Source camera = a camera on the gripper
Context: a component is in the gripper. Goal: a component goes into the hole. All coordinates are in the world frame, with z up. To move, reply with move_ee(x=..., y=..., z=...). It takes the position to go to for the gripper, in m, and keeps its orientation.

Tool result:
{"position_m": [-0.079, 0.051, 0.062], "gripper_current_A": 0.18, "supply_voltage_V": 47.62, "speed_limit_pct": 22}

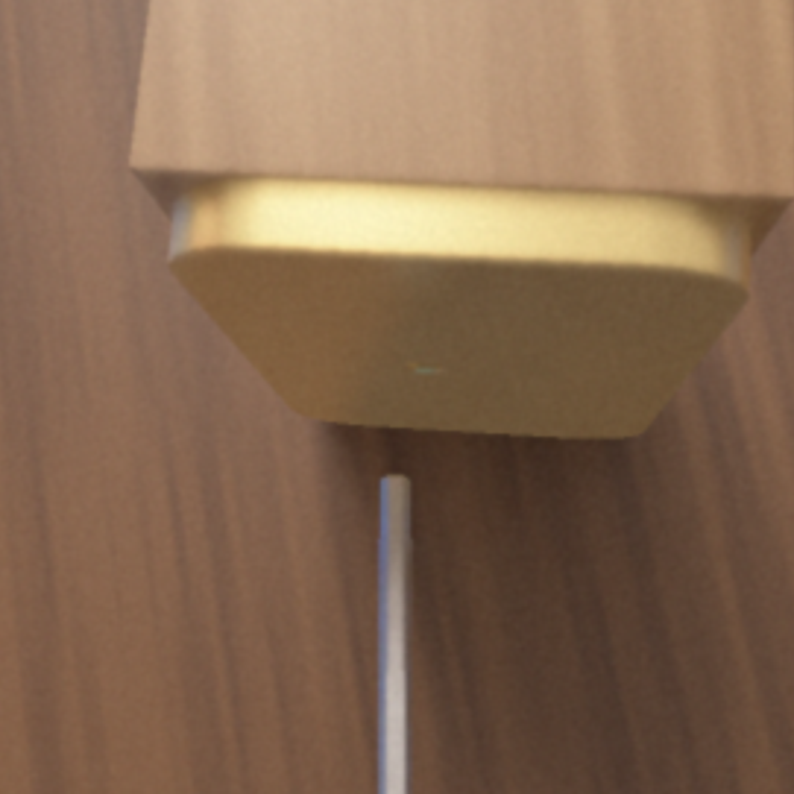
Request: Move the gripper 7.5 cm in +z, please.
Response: move_ee(x=-0.079, y=0.051, z=0.137)
